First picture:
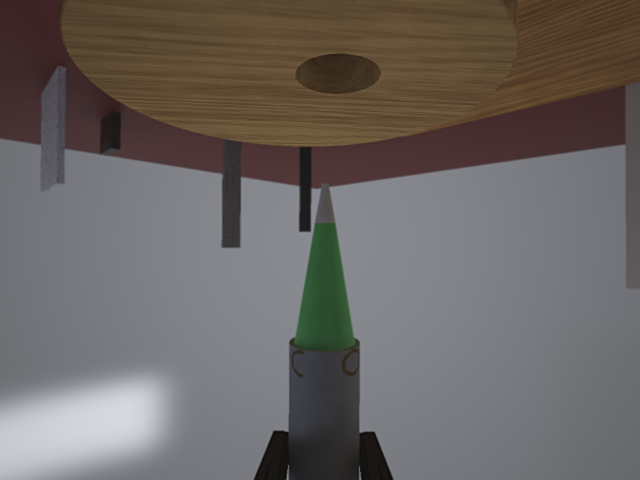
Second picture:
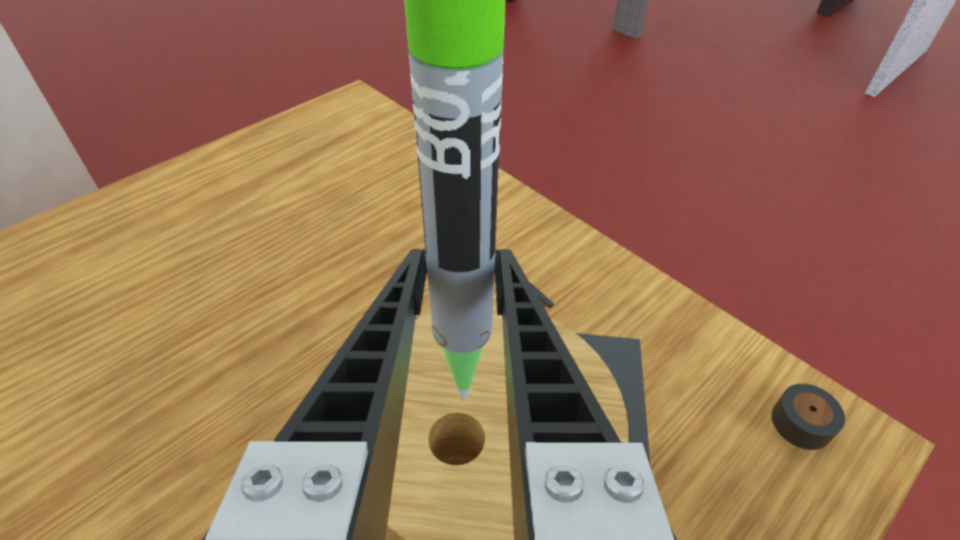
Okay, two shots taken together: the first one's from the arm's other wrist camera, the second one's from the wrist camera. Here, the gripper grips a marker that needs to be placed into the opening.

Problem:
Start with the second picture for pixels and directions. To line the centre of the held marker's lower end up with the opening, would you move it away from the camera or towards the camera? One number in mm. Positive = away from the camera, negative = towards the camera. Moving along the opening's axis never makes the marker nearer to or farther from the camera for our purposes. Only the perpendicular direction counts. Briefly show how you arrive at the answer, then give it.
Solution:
The second picture: leading end at [463, 399], opening at [456, 438]
The first picture: leading end at [325, 184], opening at [337, 76]
Let g be the gap along the axis, d the offset away from the second picture's camera, and s the offset to the right in the second picture
s ≈ 3.2 mm
In the second picture it looks 13.5 mm out along the axis: 0.46 g + 0.89 d - 0.01 s = 13.5
In the first picture it looks 26.5 mm out along the axis: 0.91 g + 0.42 d + 0.01 s = 26.5
Solving: g = 29.0 mm, d = 0.2 mm
So: -0.2
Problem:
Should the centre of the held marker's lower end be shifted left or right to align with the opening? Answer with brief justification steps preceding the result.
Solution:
Leading end at [463, 399], opening at [456, 438]
Gap along the axis ≈ 29.1 mm
Pushed straight in, it lands at [464, 437]
Its miss has a component of 8.0 px right
Scale that way ≈ 2.5 px/mm
Offset = 8.0 / 2.5 = 3.2 mm
So: Left
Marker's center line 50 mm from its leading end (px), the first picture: [324, 369]
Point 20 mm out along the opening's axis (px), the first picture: [337, 150]
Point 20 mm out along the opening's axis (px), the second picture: [455, 412]
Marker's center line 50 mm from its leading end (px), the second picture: [461, 312]
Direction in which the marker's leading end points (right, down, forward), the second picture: [-0.01, 0.69, 0.73]
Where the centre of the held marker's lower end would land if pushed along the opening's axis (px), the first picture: [326, 76]
